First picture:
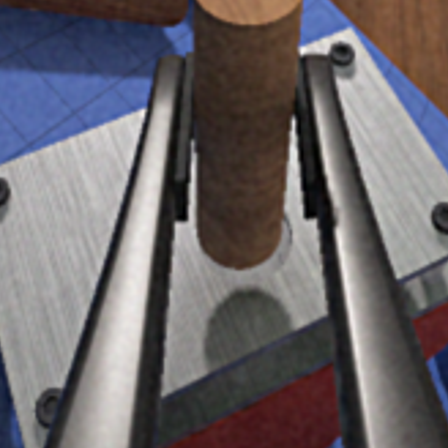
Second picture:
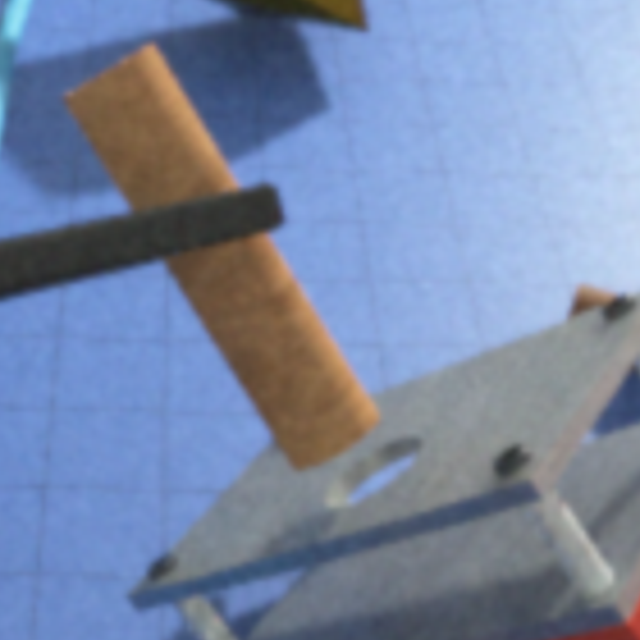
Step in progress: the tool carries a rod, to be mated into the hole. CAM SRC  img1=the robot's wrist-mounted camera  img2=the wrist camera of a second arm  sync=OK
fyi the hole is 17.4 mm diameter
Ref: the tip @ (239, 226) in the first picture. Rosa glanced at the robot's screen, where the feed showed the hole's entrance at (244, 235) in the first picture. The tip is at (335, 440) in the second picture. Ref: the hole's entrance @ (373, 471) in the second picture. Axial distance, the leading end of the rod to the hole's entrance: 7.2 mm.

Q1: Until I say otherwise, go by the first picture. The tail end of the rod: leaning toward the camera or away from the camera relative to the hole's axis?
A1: away
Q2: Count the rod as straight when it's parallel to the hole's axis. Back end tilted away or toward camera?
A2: away
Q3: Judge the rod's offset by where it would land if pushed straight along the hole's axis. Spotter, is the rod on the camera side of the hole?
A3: Yes
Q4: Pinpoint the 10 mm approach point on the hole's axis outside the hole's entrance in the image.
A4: (245, 208)
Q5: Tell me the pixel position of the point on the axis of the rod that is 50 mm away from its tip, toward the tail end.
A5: (245, 47)
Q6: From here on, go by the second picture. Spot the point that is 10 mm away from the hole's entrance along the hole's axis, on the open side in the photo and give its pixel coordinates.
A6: (337, 418)
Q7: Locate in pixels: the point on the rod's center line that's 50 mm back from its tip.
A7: (158, 155)
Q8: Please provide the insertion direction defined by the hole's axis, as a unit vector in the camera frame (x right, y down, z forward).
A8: [0.55, 0.83, 0.11]
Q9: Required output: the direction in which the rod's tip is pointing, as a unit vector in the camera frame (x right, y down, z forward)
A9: [0.51, 0.85, 0.10]
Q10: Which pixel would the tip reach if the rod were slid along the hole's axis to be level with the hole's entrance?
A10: (361, 478)
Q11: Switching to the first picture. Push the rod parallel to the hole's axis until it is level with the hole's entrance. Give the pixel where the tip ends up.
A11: (239, 245)
